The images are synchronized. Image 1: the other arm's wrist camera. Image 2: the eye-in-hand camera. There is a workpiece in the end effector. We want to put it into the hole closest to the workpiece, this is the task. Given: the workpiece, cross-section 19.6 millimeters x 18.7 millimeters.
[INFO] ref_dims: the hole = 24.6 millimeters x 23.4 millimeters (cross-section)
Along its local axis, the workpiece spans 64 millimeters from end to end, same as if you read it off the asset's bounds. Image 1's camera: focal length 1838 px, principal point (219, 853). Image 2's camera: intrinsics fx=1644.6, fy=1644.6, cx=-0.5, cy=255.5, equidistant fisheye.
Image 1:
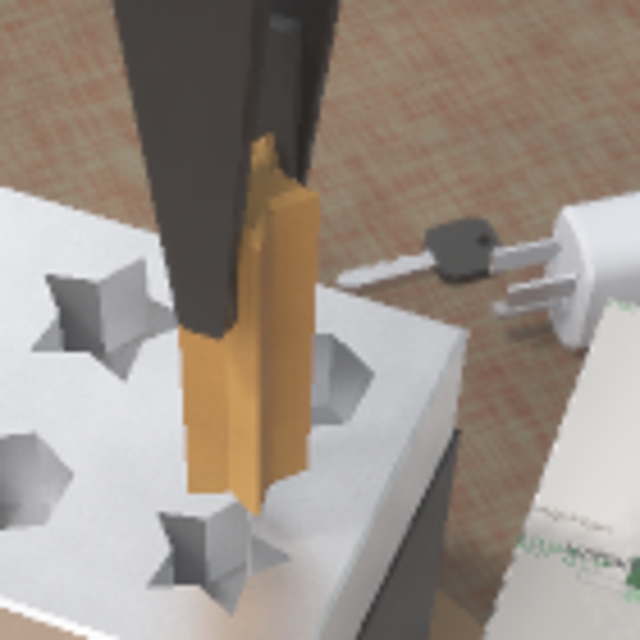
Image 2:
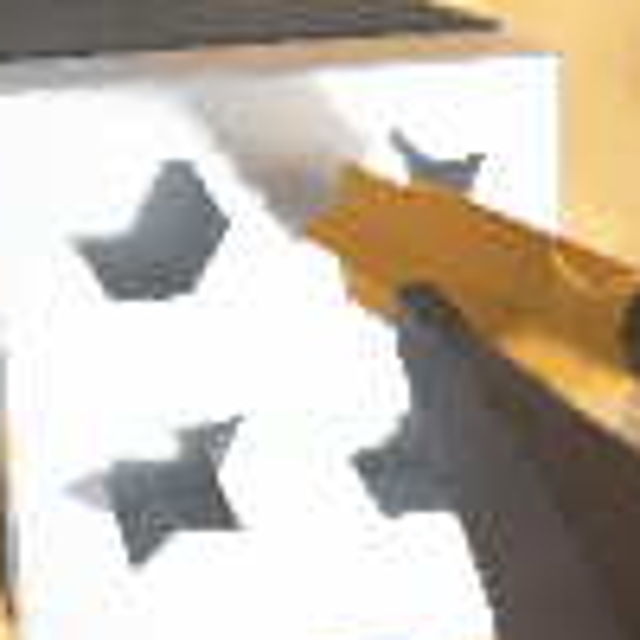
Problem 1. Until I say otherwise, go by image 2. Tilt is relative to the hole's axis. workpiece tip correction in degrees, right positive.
5

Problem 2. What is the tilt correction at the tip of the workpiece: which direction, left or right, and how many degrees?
Right, 5°

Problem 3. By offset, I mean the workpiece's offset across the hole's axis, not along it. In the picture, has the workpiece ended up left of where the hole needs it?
Yes

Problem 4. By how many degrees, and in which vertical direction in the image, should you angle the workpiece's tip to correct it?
2° up

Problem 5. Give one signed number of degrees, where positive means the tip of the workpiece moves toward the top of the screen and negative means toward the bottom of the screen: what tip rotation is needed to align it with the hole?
2
